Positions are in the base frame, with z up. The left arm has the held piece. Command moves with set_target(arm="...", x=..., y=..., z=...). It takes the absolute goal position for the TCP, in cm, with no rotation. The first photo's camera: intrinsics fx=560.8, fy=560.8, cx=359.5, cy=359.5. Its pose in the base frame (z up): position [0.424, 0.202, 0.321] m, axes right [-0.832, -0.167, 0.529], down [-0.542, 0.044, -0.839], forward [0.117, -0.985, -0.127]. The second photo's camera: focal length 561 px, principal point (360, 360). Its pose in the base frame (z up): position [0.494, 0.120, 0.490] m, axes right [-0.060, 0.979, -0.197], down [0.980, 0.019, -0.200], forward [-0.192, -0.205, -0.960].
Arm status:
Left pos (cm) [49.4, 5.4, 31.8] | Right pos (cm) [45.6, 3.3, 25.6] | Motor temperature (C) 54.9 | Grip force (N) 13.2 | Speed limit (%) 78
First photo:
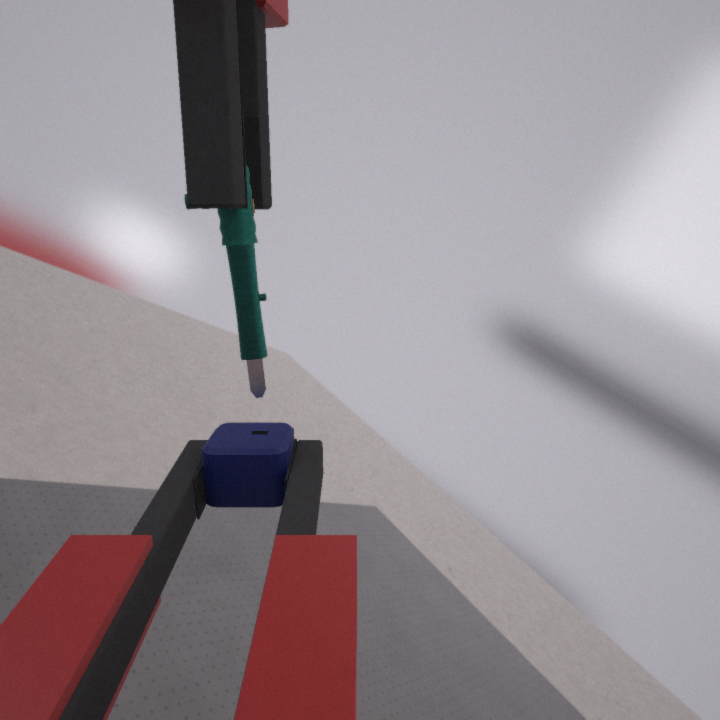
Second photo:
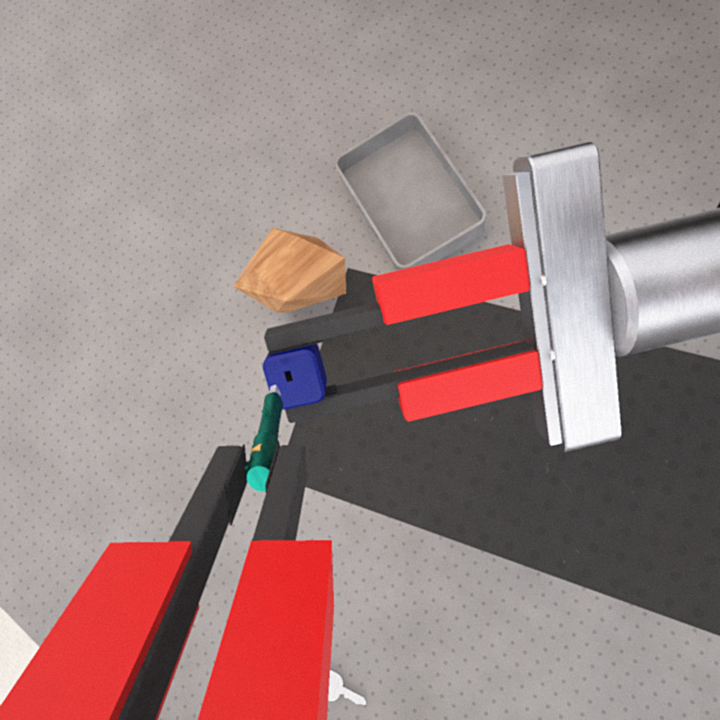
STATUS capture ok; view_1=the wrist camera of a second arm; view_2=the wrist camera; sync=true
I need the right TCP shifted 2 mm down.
set_target(arm="right", x=45.6, y=3.3, z=25.4)
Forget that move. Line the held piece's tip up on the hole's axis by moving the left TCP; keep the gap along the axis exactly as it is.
set_target(arm="left", x=49.3, y=5.8, z=31.8)
